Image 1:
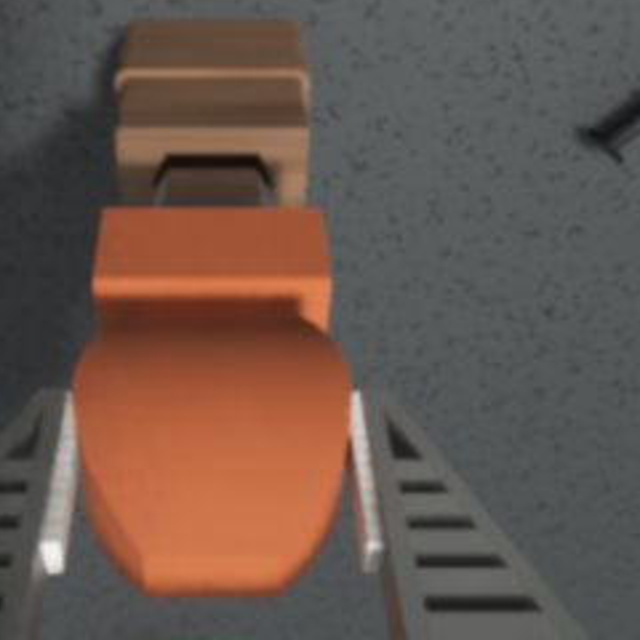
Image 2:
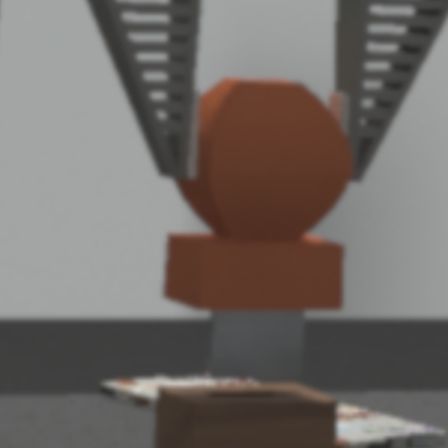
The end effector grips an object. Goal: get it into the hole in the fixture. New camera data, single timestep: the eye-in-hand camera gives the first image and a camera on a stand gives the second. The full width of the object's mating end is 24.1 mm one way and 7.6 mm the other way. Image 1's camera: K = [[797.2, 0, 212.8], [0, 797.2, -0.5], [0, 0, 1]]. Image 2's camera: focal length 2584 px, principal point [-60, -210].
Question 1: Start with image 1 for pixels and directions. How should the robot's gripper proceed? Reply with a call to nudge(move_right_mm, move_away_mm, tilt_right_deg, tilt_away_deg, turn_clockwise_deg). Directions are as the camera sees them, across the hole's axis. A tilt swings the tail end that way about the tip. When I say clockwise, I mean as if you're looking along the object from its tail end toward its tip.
nudge(0.0, 0.0, 0, 0, 0)
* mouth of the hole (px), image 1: [212, 170]
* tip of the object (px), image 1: [212, 183]
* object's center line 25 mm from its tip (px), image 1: [212, 282]
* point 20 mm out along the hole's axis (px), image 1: [212, 244]
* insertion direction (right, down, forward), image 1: [0.00, -0.48, 0.88]
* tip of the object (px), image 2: [248, 377]
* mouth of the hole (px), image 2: [247, 392]
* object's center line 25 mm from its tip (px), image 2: [253, 271]
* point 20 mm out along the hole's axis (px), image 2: [251, 307]
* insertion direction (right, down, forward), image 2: [-0.06, 1.00, -0.05]
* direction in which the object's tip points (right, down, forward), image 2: [-0.06, 1.00, -0.05]
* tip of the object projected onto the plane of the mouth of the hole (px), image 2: [247, 392]
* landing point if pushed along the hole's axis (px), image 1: [212, 170]
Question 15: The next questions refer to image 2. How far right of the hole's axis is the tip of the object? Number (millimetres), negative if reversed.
0
